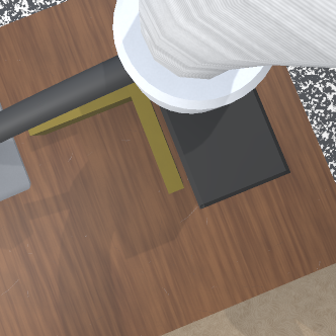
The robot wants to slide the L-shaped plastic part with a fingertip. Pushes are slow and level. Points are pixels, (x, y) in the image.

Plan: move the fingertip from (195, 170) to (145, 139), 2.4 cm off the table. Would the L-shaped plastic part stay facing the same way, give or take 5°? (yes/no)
no
